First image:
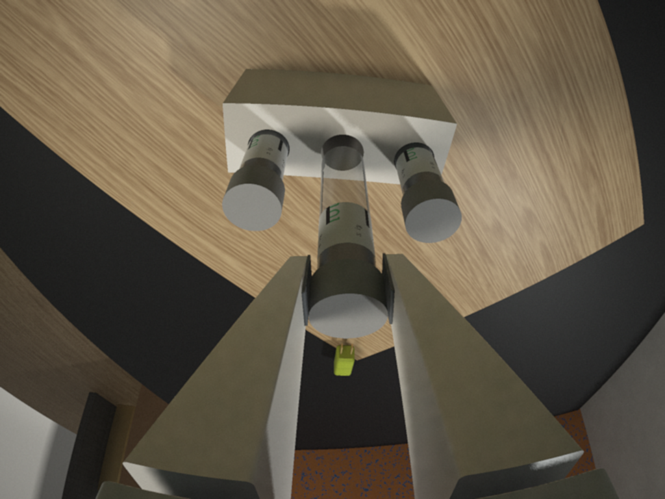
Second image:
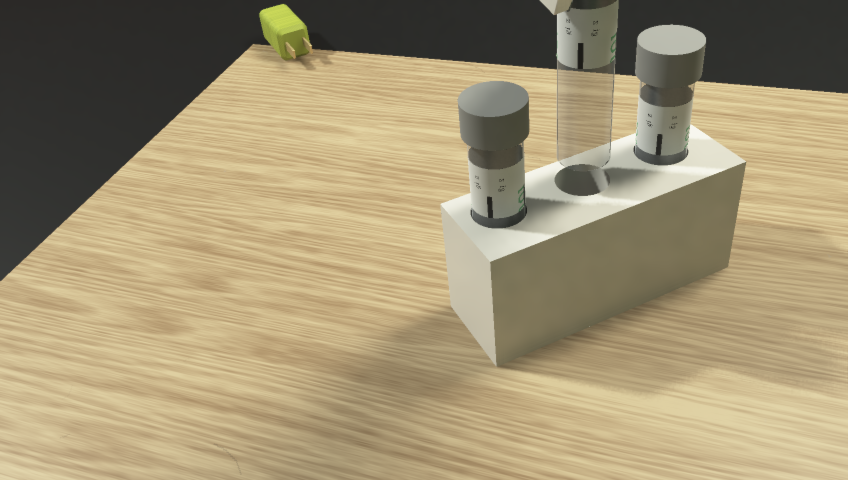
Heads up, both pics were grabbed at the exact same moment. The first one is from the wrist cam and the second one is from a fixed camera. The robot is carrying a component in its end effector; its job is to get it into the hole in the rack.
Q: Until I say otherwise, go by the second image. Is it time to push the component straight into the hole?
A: Yes. It's lined up and straight, so slide it straight in.
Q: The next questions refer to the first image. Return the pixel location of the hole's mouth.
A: (342, 153)
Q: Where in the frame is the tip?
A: (342, 163)
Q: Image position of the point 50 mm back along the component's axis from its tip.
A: (345, 226)
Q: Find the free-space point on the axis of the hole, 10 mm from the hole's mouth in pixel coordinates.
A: (342, 162)
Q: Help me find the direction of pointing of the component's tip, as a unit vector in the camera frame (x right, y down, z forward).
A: [0.00, -0.71, 0.71]
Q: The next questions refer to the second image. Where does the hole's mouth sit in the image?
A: (582, 179)
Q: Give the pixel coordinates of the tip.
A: (583, 157)
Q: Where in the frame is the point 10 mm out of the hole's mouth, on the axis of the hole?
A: (582, 160)
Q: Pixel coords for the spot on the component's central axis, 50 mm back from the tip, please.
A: (586, 49)
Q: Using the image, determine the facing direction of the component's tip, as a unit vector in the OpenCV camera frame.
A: [0.10, 0.77, 0.63]
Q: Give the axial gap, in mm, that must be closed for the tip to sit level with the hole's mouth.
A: 11 mm
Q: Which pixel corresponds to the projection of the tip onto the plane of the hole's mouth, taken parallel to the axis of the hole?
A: (582, 179)
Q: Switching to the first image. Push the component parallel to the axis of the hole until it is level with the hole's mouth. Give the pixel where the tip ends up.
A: (342, 152)
